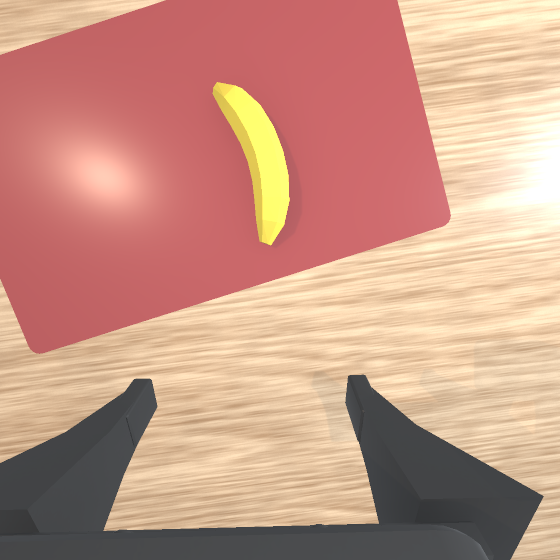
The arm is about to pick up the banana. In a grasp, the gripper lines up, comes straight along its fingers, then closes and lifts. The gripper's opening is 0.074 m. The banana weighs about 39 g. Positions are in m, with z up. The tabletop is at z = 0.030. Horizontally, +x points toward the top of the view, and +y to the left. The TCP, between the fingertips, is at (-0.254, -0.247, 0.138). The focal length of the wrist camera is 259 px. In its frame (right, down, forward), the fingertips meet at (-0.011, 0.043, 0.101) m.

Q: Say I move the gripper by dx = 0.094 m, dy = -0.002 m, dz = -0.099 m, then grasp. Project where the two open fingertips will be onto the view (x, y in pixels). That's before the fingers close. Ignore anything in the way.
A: (214, 199) and (315, 198)

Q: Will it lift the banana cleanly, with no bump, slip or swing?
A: Yes
